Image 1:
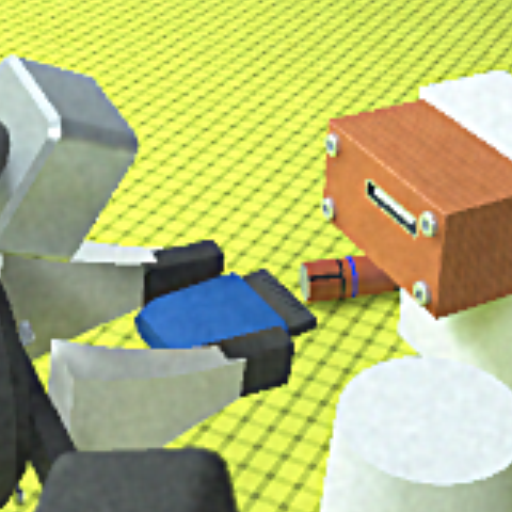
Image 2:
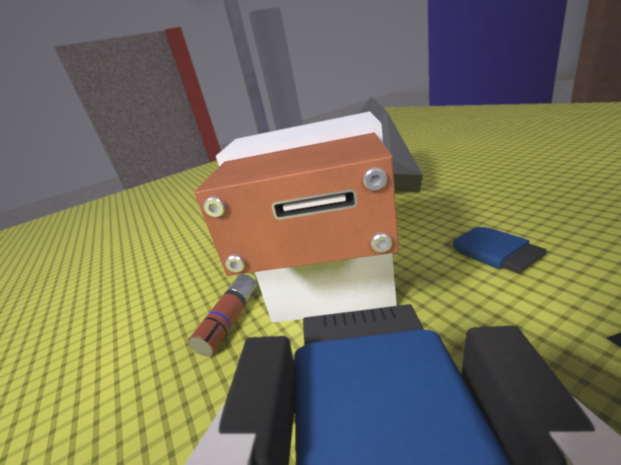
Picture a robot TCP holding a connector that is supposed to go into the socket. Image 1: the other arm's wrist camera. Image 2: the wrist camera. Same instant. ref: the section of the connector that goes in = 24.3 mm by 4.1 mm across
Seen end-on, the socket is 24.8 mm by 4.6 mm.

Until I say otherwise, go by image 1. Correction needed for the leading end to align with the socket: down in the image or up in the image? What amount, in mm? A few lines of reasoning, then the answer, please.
Leading end at (290, 297), socket at (391, 207)
Gap along the axis ≈ 35.8 mm
Pushed straight in, it lands at (403, 263)
Its miss has a component of 57.7 px down in the image
Scale that way ≈ 3.67 px/mm
Offset = 57.7 / 3.67 = 15.7 mm
Answer: 15.7 mm up
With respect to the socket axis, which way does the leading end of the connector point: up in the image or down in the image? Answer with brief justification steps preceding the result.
Leading end at (290, 297)
30 mm back along its center line: (189, 335)
If it were straight, that would be at (184, 329)
The difference has a component of 7.2 px down in the image
At about 4.12 px/mm, that's 7.2 / 4.12 = 1.7 mm
Its tail end leans asin(1.7 / 30) = 3° that way, so its leading end points up in the image
Answer: Up
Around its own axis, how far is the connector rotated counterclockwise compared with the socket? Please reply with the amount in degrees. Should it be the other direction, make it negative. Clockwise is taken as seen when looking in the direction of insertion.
-4
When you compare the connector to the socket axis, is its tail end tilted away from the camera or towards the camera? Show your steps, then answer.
If it were straight, the connector would be seen about 65° from end-on
It's seen about 61° from end-on
Its tail end leans 65 - 61 = 4° towards the camera, so its leading end points away from the camera
Answer: Towards
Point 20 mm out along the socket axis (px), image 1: (328, 224)
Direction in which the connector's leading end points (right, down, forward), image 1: [0.78, -0.18, 0.59]
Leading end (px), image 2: (357, 316)
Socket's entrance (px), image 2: (314, 204)
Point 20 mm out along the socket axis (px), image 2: (311, 236)
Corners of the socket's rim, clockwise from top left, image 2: (273, 204), (353, 191), (355, 205), (276, 217)
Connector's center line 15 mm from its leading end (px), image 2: (372, 374)
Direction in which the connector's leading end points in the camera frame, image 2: [-0.04, -0.46, 0.89]
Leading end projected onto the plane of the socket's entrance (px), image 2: (346, 238)
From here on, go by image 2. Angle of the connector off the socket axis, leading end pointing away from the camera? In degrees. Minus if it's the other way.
1
